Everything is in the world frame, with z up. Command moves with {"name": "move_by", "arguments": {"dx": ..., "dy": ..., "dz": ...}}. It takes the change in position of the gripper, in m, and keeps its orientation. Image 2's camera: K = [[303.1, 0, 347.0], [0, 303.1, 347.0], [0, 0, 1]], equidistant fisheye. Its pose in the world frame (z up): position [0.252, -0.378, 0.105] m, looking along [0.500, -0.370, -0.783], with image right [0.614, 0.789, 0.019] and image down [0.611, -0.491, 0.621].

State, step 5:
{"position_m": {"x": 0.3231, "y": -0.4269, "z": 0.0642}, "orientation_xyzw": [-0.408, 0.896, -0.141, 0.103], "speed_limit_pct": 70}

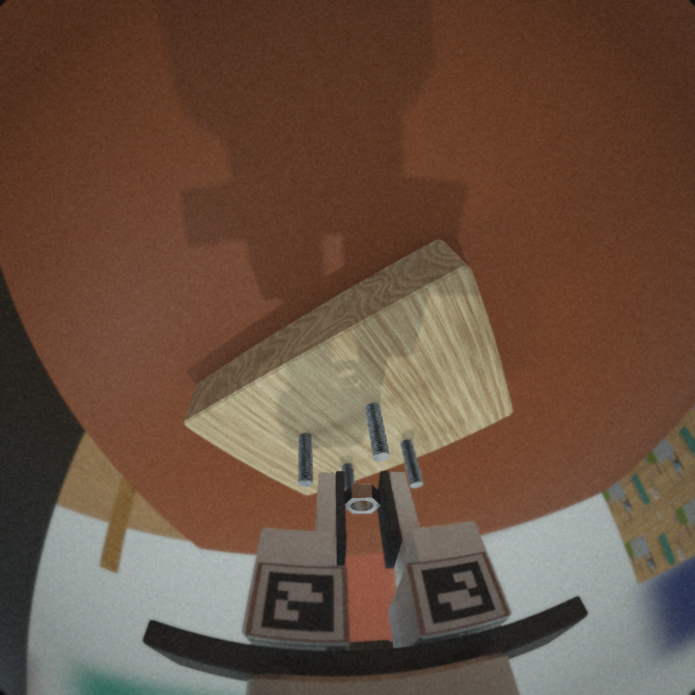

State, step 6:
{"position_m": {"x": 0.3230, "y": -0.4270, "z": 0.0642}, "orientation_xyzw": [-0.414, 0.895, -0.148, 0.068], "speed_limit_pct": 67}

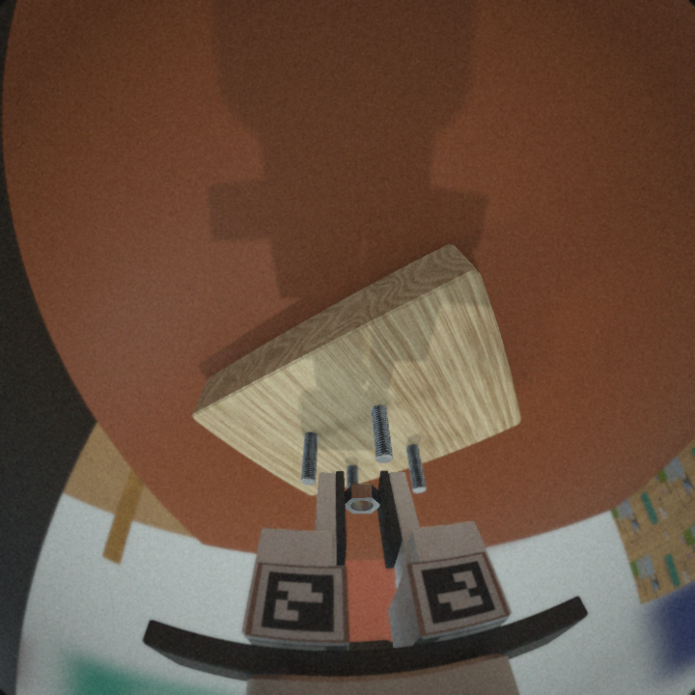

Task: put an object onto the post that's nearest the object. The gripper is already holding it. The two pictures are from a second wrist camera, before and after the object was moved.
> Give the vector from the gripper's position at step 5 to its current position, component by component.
{"x": -0.0001, "y": -0.0001, "z": 0.0000}
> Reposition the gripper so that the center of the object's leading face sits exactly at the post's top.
{"name": "move_by", "arguments": {"dx": 0.0081, "dy": 0.0045, "dz": -0.0136}}
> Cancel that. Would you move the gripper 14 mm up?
{"name": "move_by", "arguments": {"dx": 0.0000, "dy": 0.0000, "dz": 0.0140}}
